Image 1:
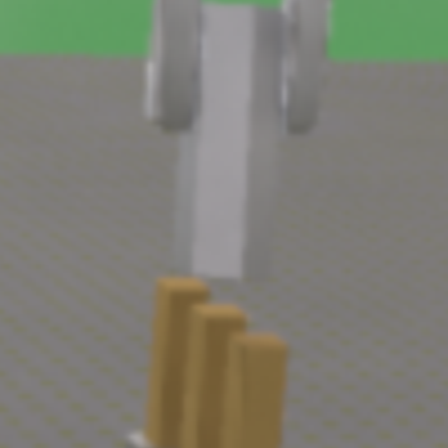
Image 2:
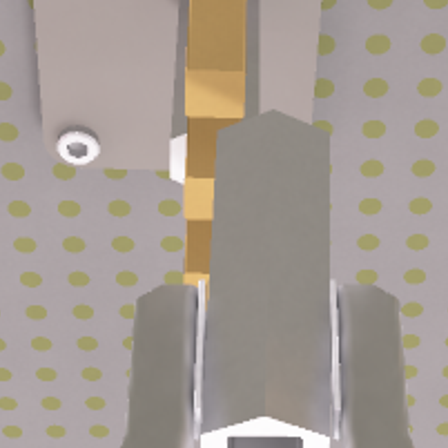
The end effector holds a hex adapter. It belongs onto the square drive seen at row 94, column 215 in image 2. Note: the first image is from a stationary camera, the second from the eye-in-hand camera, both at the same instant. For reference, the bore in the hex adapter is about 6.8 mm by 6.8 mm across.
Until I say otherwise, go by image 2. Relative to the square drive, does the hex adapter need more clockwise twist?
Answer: Yes.
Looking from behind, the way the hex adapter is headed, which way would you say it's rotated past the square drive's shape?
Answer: Counterclockwise.
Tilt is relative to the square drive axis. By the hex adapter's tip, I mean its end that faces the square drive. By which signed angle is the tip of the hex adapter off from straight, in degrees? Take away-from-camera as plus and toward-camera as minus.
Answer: -7.4°
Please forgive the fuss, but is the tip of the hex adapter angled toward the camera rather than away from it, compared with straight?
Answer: Yes
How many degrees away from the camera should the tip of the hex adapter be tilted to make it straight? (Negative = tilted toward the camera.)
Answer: 7.4°
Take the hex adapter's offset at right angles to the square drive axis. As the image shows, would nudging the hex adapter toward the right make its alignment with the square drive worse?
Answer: Yes
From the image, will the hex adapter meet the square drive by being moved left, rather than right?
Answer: Yes
